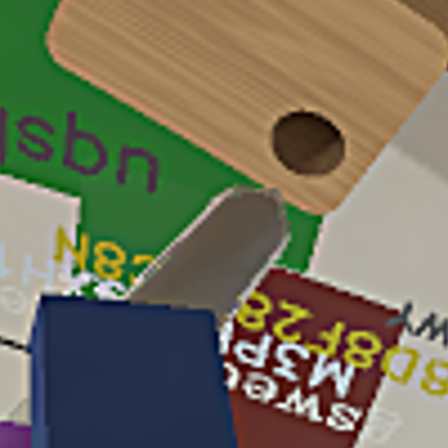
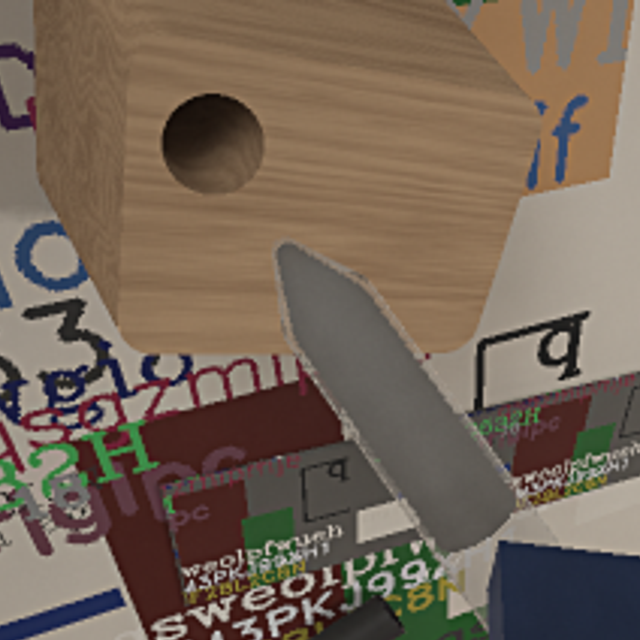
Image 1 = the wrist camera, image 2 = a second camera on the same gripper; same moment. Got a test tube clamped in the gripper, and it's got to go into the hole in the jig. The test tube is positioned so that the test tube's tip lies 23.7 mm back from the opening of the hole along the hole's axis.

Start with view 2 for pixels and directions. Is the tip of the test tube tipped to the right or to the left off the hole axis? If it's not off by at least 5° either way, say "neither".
neither
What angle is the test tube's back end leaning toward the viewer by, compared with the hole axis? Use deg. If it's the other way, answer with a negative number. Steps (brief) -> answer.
If it were straight, the test tube would be seen about 39° from end-on
It's seen about 49° from end-on
Its back end leans 49 - 39 = 10° away from the viewer, so its tip points toward the viewer
=> -10
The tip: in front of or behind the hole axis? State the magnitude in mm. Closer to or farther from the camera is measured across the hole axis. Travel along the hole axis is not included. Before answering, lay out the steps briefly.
View 2: tip at (283, 248), hole at (214, 146)
View 1: tip at (273, 197), hole at (307, 144)
Let g be the gap along the axis, d the offset away from view 2's camera, and s the offset to the right in view 2
s ≈ 0.3 mm
In view 2 it looks 14.9 mm out along the axis: 0.56 g + 0.83 d = 14.9
In view 1 it looks 11.7 mm out along the axis: 0.54 g - 0.72 d + 0.44 s = 11.7
Solving: g = 23.9 mm, d = 1.8 mm
=> 1.8 mm behind
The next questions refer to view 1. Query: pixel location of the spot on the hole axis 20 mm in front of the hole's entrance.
(282, 195)
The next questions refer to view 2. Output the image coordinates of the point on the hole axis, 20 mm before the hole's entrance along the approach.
(265, 224)
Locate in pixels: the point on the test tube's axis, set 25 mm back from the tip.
(371, 372)
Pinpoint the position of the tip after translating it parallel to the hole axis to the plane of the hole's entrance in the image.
(222, 155)
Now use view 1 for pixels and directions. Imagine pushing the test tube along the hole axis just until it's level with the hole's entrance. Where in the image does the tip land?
(304, 136)
